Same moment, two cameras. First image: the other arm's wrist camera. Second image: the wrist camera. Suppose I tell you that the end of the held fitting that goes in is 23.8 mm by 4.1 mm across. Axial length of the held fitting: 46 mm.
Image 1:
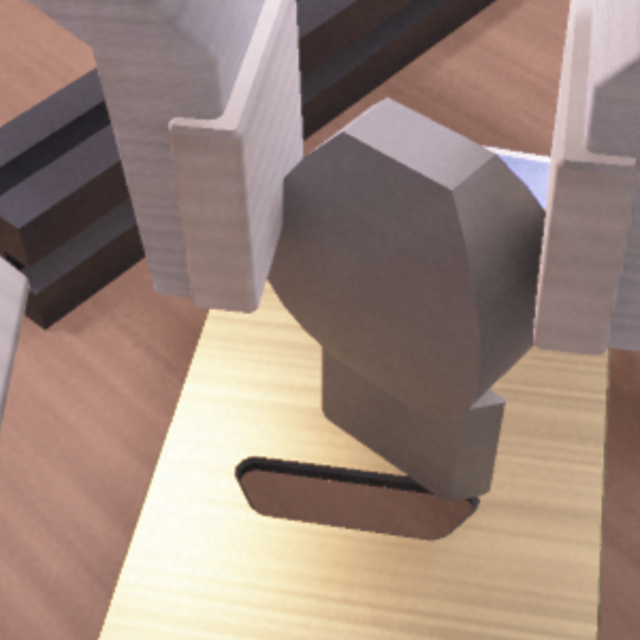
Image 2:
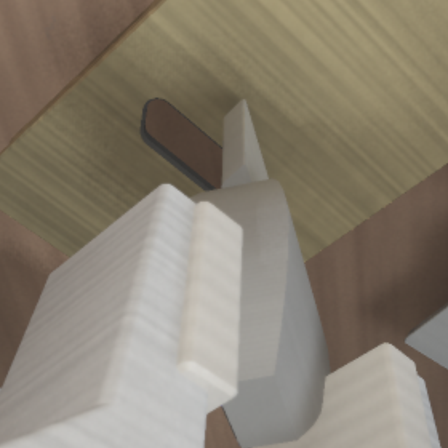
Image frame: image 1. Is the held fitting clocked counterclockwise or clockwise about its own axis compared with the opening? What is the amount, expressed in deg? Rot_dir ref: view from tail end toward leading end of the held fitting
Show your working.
Across its leading end, its midline runs from (320, 398) to (472, 502)
Matched to the opening, that would run from (299, 433) to (491, 464)
So it's rolled about 30° clockwise
Answer: Clockwise, 30°
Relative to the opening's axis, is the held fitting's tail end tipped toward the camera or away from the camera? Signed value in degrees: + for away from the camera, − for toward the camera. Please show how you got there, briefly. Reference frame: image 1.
Leading end at (394, 448)
30 mm back along its center line: (408, 263)
If it were straight, that would be at (394, 258)
The difference has a component of 5.2 px toward the camera
At about 7.01 px/mm, that's 5.2 / 7.01 = 0.7 mm
Its tail end leans asin(0.7 / 30) = 1° that way, so its leading end points away from the camera
Answer: -1
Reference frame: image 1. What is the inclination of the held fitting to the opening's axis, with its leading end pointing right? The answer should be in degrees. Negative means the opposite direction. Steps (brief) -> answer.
Leading end at (394, 448)
30 mm back along its center line: (408, 263)
If it were straight, that would be at (394, 258)
The difference has a component of 14.6 px right
At about 10.22 px/mm, that's 14.6 / 10.22 = 1.4 mm
Its tail end leans asin(1.4 / 30) = 3° that way, so its leading end points left
Answer: -3
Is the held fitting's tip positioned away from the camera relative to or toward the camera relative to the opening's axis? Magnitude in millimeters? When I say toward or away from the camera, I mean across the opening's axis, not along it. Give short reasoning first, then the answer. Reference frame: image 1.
Image 1: leading end at (394, 448), opening at (351, 498)
Image 2: leading end at (250, 159), opening at (204, 162)
Let g be the gap along the axis, d the offset away from image 1's camera, and s the offset to the right in image 1
s ≈ 4.8 mm
In image 1 it looks 5.5 mm out along the axis: 0.59 g + 0.81 d - 0.02 s = 5.5
In image 2 it looks -1.2 mm out along the axis: 0.58 g - 0.71 d + 0.41 s = -1.2
Solving: g = 1.6 mm, d = 5.8 mm
Answer: Away, 5.8 mm
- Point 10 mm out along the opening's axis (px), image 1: (349, 442)
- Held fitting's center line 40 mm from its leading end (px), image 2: (256, 371)
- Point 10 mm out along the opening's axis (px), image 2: (201, 200)
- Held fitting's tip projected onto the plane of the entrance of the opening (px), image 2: (250, 153)
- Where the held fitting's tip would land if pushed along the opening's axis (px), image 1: (394, 457)
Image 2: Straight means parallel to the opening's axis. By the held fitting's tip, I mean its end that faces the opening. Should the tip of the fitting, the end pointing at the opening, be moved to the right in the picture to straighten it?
Yes
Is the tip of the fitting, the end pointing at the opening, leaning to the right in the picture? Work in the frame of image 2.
No
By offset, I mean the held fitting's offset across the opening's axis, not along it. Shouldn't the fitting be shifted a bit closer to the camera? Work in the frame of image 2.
No
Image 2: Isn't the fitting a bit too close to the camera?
Yes
